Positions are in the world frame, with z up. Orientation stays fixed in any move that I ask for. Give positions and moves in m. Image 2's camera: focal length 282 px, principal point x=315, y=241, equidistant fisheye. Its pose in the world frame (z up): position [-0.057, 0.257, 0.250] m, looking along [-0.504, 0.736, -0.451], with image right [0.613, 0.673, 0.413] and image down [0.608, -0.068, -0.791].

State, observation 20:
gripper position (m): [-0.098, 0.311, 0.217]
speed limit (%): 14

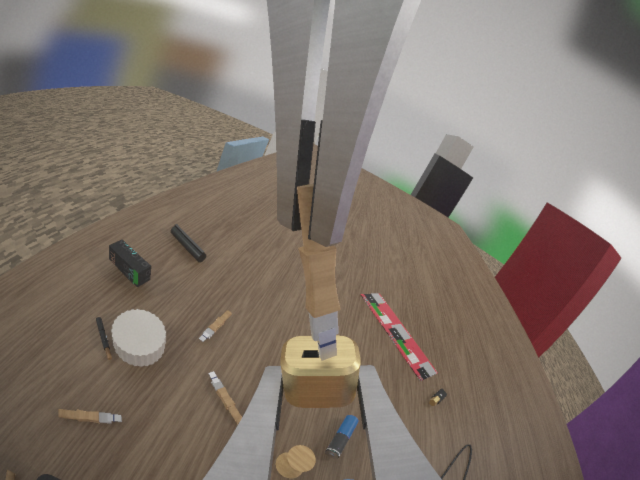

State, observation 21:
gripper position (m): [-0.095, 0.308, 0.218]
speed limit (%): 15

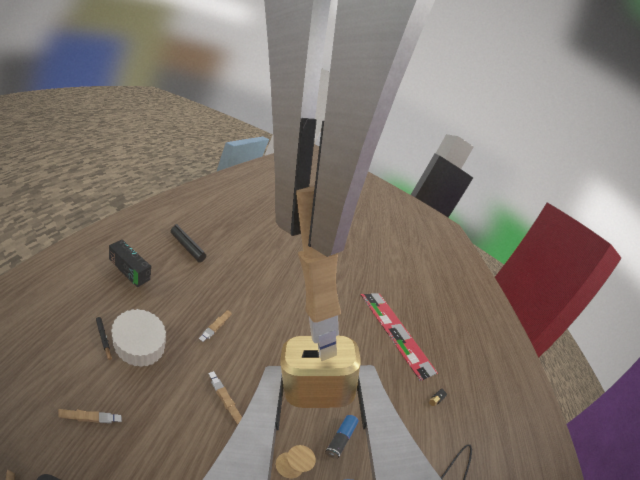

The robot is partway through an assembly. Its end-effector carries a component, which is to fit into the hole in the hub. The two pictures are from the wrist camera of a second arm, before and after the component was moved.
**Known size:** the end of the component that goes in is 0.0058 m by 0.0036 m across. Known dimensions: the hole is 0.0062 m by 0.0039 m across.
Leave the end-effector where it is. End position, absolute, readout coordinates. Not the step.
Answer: [-0.095, 0.308, 0.218]
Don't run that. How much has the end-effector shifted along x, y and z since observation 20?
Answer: [0.003, -0.003, 0.001]
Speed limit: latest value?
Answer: 15%
